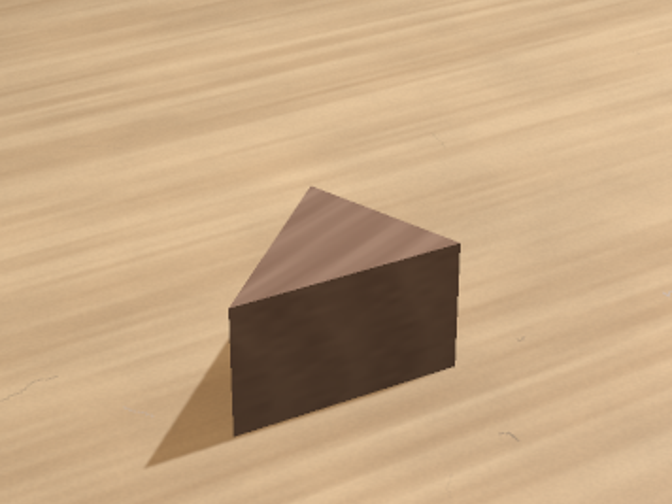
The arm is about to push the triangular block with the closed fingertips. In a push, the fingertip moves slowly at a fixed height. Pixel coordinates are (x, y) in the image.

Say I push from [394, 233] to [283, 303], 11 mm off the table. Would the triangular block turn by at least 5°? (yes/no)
yes
